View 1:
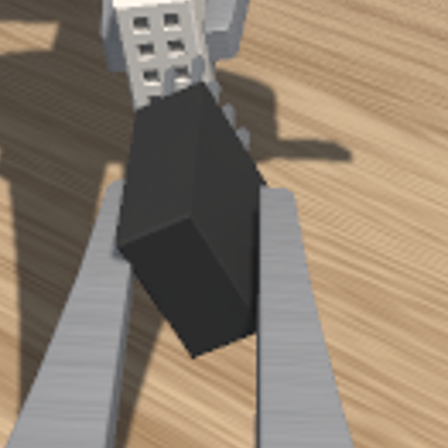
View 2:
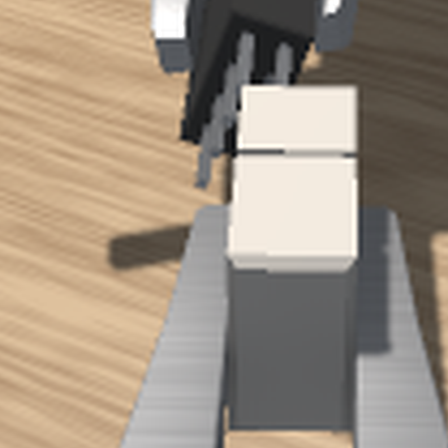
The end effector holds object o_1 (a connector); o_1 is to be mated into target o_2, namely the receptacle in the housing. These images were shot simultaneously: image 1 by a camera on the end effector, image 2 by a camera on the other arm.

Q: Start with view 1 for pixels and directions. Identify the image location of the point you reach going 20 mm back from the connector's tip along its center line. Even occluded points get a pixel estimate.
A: [198, 209]
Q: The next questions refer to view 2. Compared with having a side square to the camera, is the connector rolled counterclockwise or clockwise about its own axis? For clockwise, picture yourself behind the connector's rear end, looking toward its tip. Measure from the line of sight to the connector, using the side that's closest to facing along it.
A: Counterclockwise
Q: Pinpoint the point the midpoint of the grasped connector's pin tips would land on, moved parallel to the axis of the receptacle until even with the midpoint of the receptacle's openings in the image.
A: [236, 185]
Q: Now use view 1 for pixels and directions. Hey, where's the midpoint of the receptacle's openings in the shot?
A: [163, 62]
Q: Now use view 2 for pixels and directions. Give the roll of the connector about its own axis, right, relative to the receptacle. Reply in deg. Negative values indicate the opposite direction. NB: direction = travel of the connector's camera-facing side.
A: 19
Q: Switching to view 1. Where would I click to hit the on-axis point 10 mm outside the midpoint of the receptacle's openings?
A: [157, 109]
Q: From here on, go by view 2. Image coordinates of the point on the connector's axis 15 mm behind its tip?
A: [249, 56]
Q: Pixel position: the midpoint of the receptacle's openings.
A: [298, 166]
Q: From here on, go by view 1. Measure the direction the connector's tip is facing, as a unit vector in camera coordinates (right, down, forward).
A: [0.04, -0.42, 0.90]
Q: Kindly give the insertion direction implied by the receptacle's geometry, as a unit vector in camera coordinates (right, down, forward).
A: [0.03, -0.42, 0.90]
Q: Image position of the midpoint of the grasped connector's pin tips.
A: [207, 102]
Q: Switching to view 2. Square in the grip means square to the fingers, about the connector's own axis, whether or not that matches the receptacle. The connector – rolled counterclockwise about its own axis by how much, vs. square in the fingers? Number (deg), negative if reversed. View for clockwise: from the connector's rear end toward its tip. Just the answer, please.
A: 30
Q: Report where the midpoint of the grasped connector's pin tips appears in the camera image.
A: [240, 143]
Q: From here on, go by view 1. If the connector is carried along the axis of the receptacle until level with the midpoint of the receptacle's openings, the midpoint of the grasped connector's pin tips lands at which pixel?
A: [209, 72]
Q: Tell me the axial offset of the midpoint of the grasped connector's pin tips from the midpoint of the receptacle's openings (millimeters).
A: 6.5
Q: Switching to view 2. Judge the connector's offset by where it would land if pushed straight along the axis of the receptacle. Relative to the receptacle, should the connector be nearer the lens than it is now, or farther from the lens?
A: Nearer
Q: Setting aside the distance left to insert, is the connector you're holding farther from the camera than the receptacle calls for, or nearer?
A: Farther
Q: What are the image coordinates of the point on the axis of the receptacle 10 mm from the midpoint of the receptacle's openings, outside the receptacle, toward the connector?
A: [300, 103]
